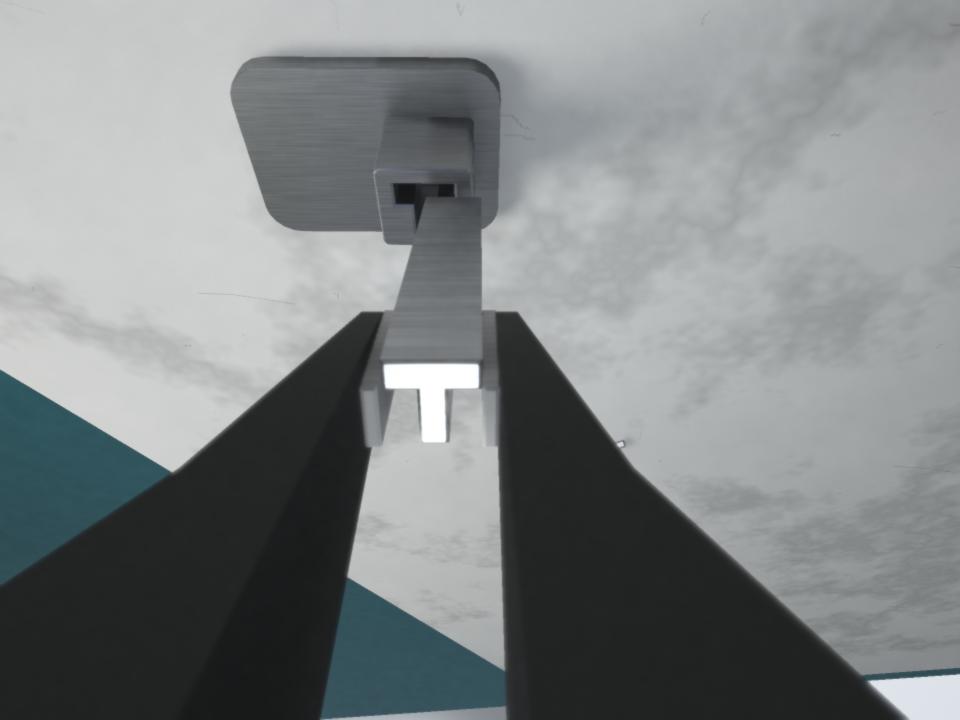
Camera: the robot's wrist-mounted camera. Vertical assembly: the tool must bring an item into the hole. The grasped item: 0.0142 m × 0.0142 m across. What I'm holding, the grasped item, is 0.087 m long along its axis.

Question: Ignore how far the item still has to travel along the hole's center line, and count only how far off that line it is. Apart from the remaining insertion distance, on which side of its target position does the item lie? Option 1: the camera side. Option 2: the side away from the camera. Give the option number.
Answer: 1
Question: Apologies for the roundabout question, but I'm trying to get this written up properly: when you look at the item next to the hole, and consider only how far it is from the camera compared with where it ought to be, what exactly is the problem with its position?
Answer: It's too close to the camera
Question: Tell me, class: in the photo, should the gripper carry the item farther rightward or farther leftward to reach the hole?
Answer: It should carry it farther leftward.
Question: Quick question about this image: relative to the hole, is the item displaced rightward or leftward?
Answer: It's displaced rightward.
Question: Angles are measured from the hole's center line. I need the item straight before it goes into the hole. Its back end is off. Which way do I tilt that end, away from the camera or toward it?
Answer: Away from the camera.
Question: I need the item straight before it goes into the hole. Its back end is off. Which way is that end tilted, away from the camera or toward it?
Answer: Toward the camera.
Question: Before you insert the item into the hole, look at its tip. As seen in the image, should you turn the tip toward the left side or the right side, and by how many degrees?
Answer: The left side, 2 degrees
